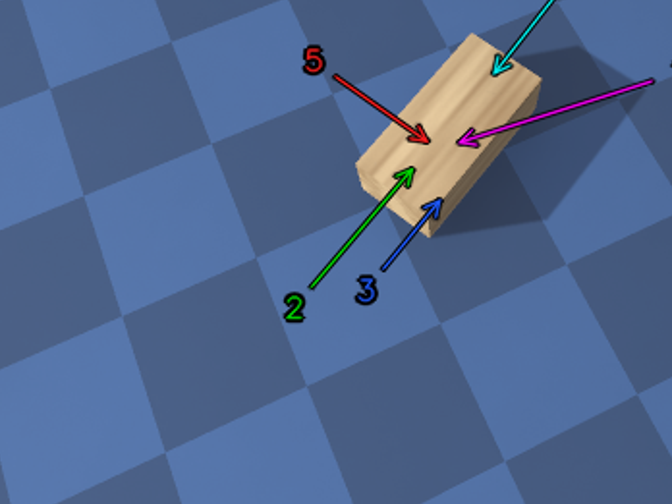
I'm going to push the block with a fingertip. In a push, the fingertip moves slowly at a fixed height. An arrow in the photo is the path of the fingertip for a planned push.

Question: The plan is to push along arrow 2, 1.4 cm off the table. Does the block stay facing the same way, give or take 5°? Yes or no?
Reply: Yes
